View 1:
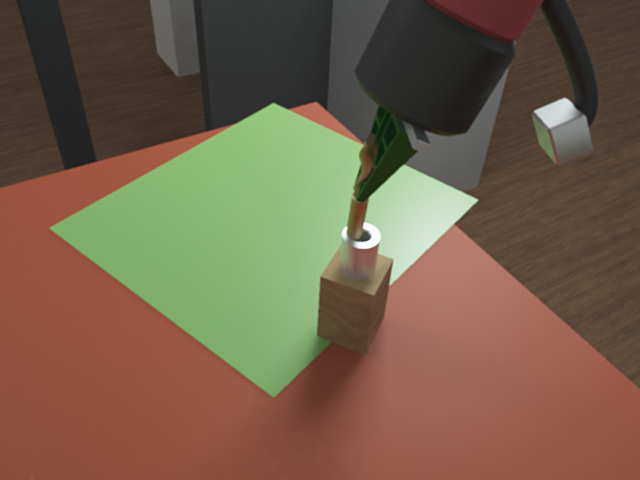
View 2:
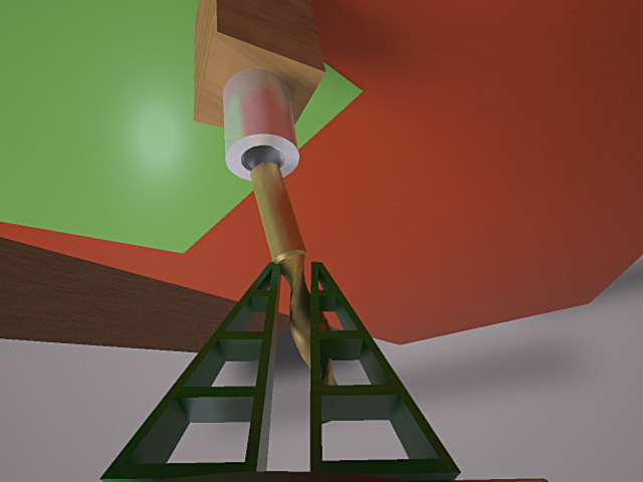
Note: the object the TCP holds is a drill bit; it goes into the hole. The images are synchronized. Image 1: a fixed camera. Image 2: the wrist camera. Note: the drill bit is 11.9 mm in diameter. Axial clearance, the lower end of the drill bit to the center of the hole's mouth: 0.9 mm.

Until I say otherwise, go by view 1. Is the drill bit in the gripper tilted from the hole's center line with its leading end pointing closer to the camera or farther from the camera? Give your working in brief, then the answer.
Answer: If it were straight, the drill bit would be seen about 48° from end-on
It's seen about 40° from end-on
Its back end leans 48 - 40 = 8° closer to the camera, so its leading end points farther from the camera
=> Farther
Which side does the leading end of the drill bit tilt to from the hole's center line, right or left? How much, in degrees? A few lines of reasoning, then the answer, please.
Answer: Leading end at [353, 234]
50 mm back along its center line: [362, 185]
If it were straight, that would be at [359, 178]
The difference has a component of 3.7 px right
At about 1.51 px/mm, that's 3.7 / 1.51 = 2.5 mm
Its back end leans asin(2.5 / 50) = 3° that way, so its leading end points left
=> Left, 3°
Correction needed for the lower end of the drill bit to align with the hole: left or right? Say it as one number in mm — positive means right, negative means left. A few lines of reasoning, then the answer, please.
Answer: Leading end at [353, 234], hole at [361, 235]
Gap along the axis ≈ 0.9 mm
Pushed straight in, it lands at [353, 234]
Its miss has a component of 7.5 px left
Scale that way ≈ 1.39 px/mm
Offset = 7.5 / 1.39 = 5.4 mm
=> 5.4
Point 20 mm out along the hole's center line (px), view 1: [363, 213]
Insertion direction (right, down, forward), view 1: [-0.04, 0.74, 0.67]
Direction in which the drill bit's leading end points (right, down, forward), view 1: [-0.07, 0.63, 0.77]
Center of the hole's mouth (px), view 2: [263, 160]
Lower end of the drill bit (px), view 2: [264, 170]
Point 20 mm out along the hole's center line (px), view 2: [267, 205]
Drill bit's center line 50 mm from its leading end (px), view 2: [298, 287]
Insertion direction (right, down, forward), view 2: [-0.15, -0.89, 0.43]
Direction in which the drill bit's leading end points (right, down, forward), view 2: [-0.29, -0.85, 0.43]
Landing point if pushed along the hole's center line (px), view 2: [264, 169]
